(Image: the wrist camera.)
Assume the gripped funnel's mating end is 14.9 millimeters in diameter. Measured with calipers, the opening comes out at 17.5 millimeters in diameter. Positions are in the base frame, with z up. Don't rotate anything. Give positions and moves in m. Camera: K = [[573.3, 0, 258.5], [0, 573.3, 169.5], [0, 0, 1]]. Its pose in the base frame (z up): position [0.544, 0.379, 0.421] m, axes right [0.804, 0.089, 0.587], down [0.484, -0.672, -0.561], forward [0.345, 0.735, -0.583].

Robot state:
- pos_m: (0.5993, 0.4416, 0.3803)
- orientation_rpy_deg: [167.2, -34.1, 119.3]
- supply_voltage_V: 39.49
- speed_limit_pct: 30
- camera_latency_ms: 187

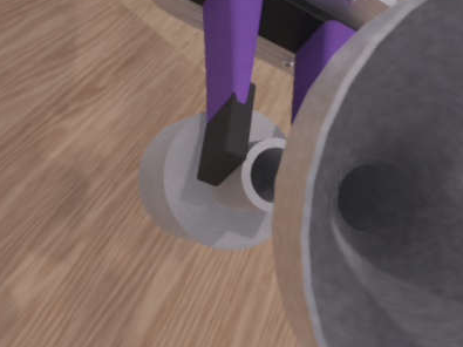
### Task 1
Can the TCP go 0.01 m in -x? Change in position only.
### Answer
(-0.0100, 0.0000, 0.0000)
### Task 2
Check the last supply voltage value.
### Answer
39.49 V
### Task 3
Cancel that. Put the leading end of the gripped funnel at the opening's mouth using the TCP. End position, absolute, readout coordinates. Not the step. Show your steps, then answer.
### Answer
Now at (0.5993, 0.4416, 0.3803)
Move by (0.0043, 0.0205, -0.0164)
x: 0.5993 + 0.0043 = 0.6036
y: 0.4416 + 0.0205 = 0.4621
z: 0.3803 - 0.0164 = 0.3639
Answer: (0.6036, 0.4621, 0.3639)
